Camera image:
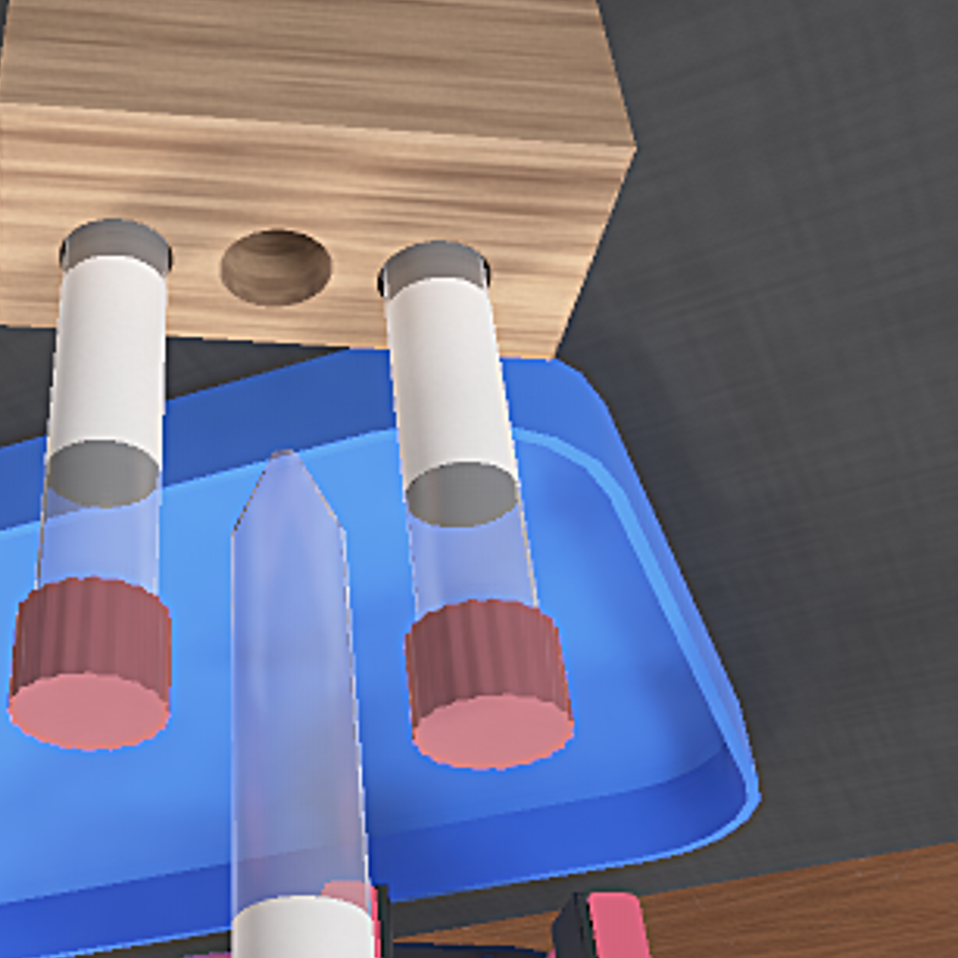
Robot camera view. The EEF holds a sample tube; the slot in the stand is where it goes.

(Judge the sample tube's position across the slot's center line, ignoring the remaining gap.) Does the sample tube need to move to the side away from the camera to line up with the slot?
No

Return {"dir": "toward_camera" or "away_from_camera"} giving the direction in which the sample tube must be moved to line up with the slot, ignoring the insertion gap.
{"dir": "toward_camera"}

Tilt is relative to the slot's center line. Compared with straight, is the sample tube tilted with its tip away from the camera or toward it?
It's tilted with its tip away from the camera.
